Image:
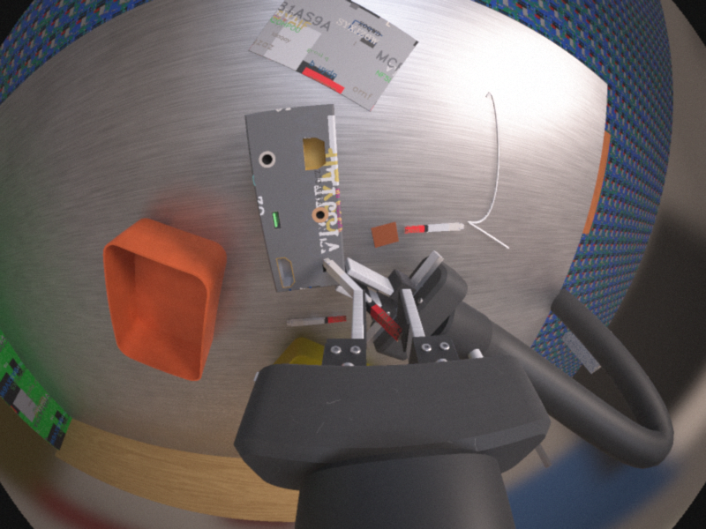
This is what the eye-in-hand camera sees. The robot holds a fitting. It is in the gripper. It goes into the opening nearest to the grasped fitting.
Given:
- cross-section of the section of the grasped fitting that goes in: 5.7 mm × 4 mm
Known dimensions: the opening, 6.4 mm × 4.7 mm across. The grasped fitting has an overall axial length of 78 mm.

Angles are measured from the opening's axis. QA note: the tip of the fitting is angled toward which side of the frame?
Left
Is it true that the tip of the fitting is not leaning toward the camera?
No
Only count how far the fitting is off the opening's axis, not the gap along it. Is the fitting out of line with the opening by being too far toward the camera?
Yes
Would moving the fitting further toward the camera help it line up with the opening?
No
